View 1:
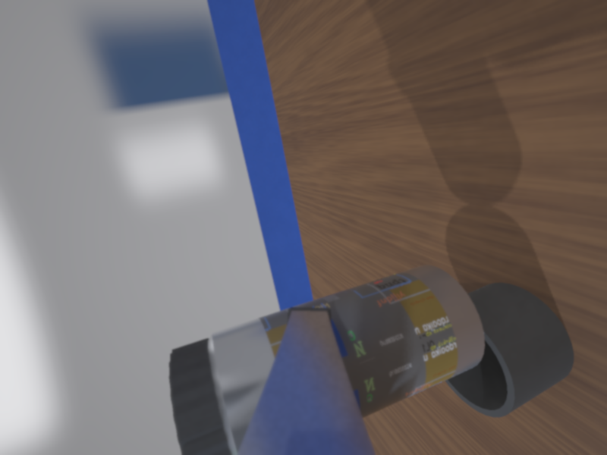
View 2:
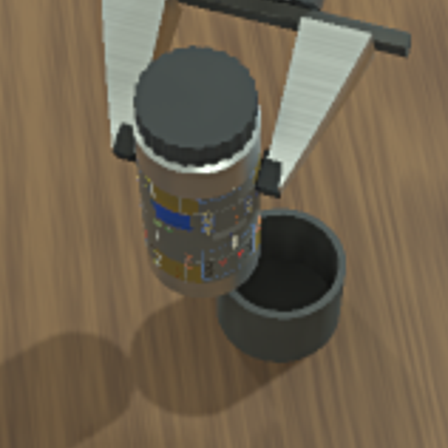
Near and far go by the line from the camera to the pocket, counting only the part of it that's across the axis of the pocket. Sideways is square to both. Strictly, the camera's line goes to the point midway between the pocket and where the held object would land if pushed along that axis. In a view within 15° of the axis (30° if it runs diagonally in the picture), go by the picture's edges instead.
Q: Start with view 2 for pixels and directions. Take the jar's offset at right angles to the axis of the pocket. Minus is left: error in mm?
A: -32 mm

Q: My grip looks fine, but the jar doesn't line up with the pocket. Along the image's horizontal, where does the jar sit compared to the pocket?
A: To the left of it.

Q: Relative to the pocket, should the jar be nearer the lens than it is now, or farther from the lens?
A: Farther

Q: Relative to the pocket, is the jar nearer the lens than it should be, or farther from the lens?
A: Nearer

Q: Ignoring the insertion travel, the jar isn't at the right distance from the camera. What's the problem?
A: It's too close to the camera.

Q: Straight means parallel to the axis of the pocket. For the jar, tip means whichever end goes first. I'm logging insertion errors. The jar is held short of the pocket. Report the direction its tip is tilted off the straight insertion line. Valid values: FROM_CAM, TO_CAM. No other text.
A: FROM_CAM
